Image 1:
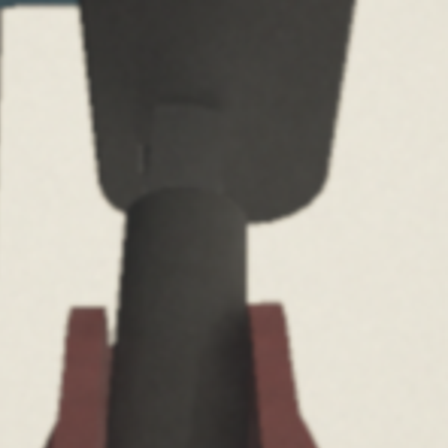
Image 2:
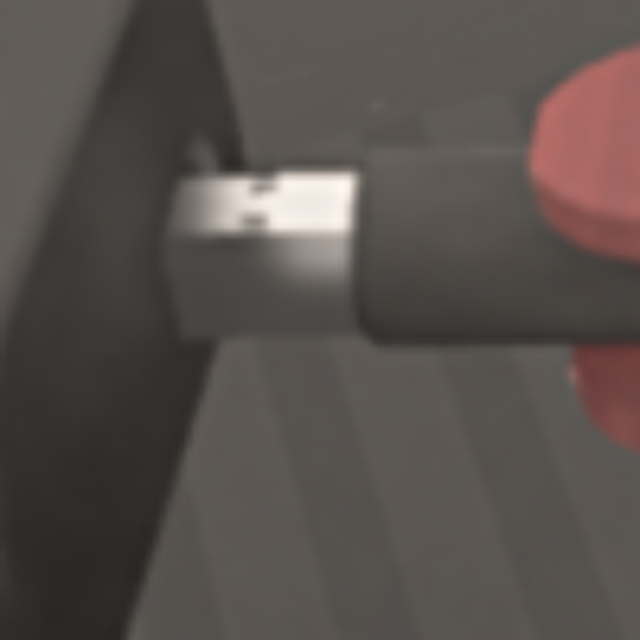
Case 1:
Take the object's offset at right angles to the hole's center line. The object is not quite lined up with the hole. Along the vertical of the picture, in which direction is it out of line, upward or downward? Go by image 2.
Downward
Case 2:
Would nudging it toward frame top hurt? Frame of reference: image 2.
No
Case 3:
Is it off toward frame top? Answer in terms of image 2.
No
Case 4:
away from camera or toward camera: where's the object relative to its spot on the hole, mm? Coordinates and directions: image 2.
toward camera, 7 mm
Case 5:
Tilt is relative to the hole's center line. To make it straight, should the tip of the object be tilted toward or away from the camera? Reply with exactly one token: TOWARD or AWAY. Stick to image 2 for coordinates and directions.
AWAY
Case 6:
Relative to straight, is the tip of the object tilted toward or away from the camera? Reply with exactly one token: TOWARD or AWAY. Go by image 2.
TOWARD
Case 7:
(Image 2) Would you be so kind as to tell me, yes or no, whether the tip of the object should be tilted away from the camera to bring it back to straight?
Yes
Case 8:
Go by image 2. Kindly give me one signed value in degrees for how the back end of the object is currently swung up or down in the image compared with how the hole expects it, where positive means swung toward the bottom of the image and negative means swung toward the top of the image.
+3°
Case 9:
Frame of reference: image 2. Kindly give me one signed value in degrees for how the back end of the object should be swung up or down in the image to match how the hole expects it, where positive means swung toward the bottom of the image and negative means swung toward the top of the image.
-3°
